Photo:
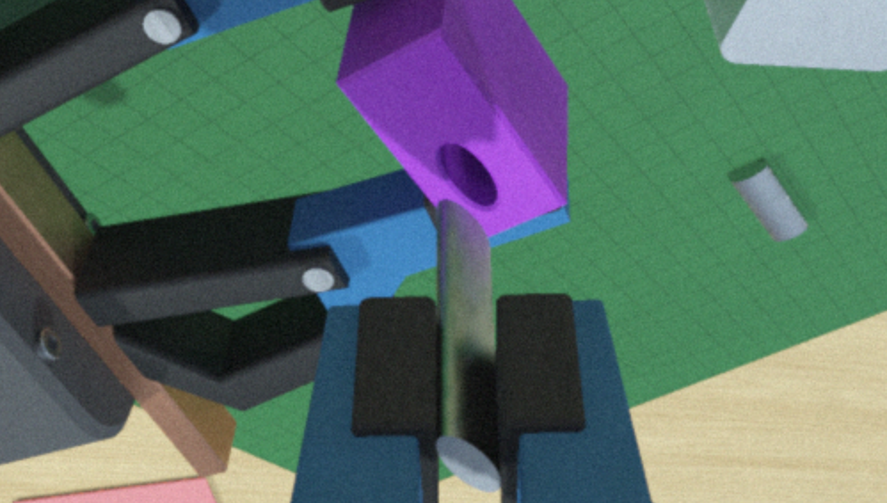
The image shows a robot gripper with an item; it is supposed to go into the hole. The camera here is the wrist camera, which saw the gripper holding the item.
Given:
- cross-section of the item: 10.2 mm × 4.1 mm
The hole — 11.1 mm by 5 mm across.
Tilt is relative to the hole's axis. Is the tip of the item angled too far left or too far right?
Too far left
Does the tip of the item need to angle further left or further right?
Further right
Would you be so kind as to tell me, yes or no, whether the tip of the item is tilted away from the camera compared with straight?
Yes
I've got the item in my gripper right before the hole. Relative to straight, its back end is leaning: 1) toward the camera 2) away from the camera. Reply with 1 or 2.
1
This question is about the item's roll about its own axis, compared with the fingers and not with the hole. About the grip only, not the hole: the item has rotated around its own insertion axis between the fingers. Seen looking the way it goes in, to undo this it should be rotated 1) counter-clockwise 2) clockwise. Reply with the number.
2
